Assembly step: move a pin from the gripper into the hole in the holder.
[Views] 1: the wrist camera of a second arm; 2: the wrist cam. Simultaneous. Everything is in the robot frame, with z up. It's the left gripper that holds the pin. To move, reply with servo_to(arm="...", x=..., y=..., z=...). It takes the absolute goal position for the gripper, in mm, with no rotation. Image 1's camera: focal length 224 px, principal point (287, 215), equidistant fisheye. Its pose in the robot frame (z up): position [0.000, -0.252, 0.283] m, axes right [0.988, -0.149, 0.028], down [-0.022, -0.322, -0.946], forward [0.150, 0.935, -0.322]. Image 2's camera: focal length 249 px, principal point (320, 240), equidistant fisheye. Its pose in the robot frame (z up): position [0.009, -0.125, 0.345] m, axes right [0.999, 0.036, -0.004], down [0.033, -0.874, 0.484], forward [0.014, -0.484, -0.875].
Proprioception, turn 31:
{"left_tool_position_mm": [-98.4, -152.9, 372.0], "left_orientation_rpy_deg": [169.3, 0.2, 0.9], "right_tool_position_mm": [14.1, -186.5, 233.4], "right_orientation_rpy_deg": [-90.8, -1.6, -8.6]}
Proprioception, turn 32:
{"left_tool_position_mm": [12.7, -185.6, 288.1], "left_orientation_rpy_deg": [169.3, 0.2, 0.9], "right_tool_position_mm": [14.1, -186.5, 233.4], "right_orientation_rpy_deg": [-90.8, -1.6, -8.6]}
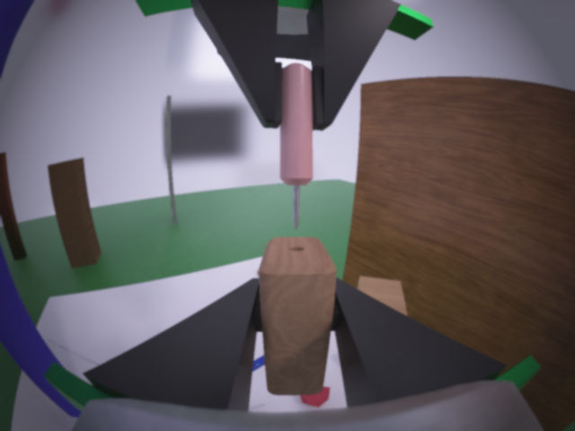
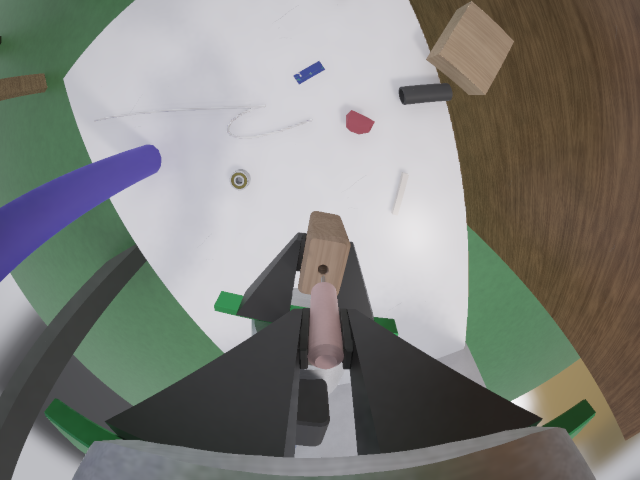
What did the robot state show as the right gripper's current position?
[14.1, -186.5, 233.4]

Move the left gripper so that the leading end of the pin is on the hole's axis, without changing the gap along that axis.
servo_to(arm="left", x=12.7, y=-185.6, z=288.1)

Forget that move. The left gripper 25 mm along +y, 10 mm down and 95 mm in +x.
servo_to(arm="left", x=107.7, y=-160.6, z=278.1)

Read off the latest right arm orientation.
[-90.8, -1.6, -8.6]
